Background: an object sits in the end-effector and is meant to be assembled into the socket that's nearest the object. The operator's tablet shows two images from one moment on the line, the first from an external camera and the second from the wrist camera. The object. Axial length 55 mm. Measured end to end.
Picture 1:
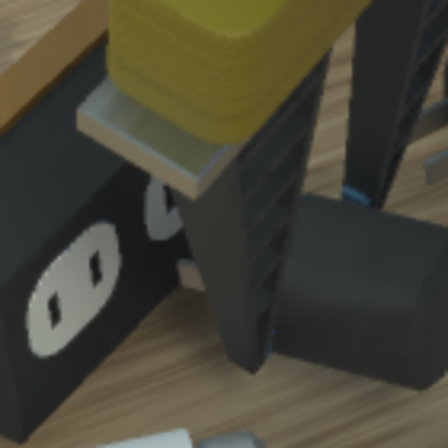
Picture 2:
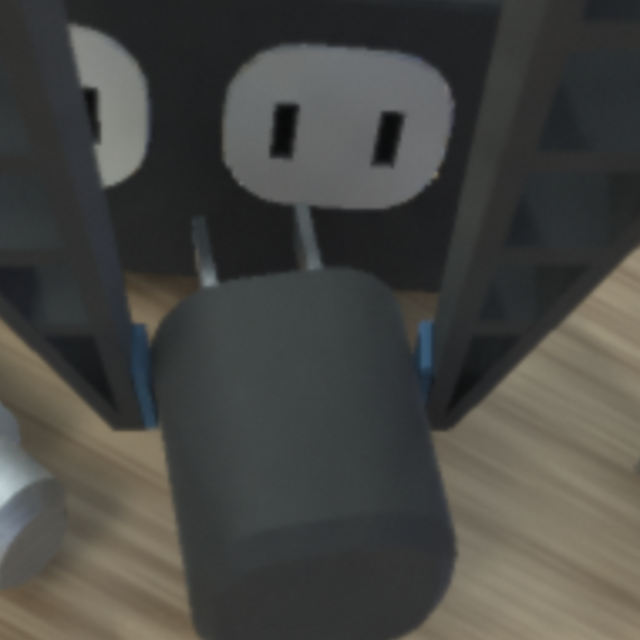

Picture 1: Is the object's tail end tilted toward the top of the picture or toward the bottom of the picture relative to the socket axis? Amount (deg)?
up, 10°

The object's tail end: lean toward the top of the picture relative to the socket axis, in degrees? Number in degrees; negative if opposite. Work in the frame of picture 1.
10

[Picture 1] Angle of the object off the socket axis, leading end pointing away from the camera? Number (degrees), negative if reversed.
-3

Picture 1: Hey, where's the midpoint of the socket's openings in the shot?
(189, 176)

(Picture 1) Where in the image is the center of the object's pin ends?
(194, 247)

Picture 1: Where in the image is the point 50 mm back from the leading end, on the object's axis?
(430, 308)

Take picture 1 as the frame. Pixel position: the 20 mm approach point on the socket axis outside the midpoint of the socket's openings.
(273, 214)

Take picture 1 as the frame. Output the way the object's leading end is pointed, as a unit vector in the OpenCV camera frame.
[-0.93, -0.25, 0.29]

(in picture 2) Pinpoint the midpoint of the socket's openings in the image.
(336, 135)

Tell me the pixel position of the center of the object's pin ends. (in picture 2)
(249, 228)

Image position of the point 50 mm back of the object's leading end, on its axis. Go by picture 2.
(319, 573)

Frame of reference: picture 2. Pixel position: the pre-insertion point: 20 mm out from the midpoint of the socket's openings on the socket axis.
(337, 273)

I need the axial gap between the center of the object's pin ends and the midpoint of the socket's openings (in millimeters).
7.7 mm

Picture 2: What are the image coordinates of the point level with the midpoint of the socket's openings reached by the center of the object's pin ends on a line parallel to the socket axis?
(250, 178)

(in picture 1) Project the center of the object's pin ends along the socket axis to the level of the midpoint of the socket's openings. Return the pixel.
(161, 232)

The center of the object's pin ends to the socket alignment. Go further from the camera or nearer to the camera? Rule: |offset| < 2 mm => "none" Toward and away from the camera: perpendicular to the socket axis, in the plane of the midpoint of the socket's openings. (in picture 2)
nearer

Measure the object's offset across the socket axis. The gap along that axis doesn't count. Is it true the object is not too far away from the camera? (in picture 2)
No

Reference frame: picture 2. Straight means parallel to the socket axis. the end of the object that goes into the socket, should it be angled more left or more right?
right
